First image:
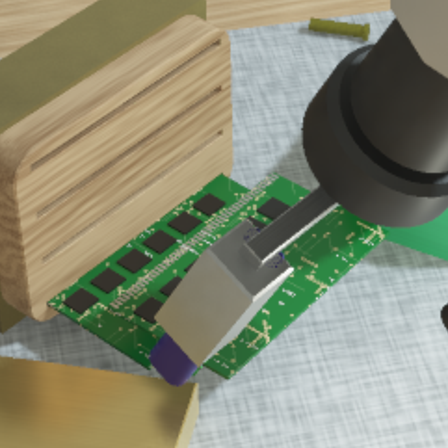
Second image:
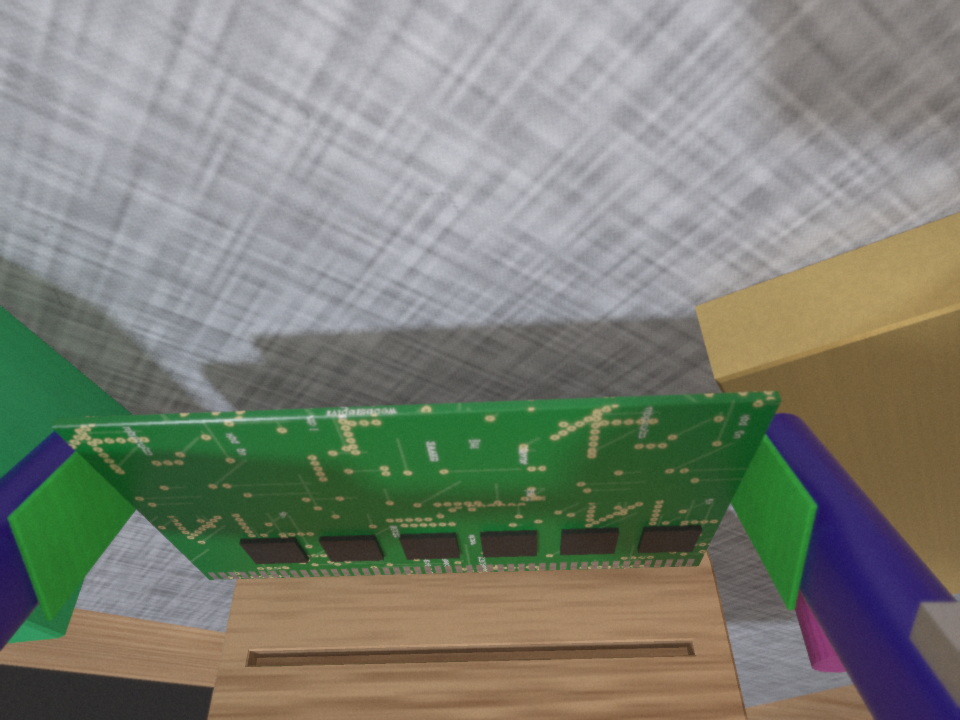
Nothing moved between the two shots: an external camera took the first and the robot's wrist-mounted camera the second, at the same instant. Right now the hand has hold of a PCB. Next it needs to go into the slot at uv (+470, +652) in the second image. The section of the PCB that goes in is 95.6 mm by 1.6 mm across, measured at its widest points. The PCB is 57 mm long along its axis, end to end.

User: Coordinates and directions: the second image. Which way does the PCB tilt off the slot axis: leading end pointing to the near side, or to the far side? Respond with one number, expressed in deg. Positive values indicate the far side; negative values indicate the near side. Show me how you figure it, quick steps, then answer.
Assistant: If it were straight, the PCB would be seen about 21° from end-on
It's seen about 22° from end-on
Its back end leans 22 - 21 = 1° to the far side, so its leading end points to the near side
Answer: -1
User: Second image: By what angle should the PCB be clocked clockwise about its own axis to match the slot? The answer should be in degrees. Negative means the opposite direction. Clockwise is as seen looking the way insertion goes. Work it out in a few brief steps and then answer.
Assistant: Across its leading end, its midline runs from (222, 575) to (684, 562)
Matched to the slot, that would run from (222, 578) to (684, 560)
So it's rolled about 1° clockwise
Answer: -1
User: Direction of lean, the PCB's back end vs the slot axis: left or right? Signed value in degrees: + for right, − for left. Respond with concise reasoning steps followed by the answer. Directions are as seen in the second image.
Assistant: Leading end at (450, 569)
50 mm back along its center line: (416, 435)
If it were straight, that would be at (429, 435)
The difference has a component of 13.3 px left
At about 7.27 px/mm, that's 13.3 / 7.27 = 1.8 mm
Its back end leans asin(1.8 / 50) = 2° that way, so its leading end points right
Answer: -2
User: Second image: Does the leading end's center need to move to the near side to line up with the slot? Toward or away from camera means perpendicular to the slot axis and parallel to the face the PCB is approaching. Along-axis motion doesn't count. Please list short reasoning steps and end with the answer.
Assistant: The second image: leading end at (450, 569), slot at (470, 652)
The first image: leading end at (193, 237), slot at (136, 194)
Let g be the gap along the axis, d the offset away from the second image's camera, and s the offset to the right in the second image
s ≈ -1.7 mm
In the second image it looks 15.4 mm out along the axis: 0.26 g + 0.97 d + 0.02 s = 15.4
In the first image it looks 26.4 mm out along the axis: 0.84 g + 0.47 d - 0.27 s = 26.4
Solving: g = 25.9 mm, d = 9.0 mm
Answer: Yes
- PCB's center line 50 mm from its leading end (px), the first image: (298, 294)
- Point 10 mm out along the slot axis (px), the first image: (156, 205)
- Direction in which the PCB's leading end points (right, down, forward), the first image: [-0.82, -0.40, 0.42]
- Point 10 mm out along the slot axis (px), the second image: (469, 639)
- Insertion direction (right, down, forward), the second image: [0.02, 0.61, 0.79]
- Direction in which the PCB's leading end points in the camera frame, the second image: [0.05, 0.61, 0.79]
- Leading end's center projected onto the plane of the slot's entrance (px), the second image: (457, 612)
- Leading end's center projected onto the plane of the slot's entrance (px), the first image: (143, 207)
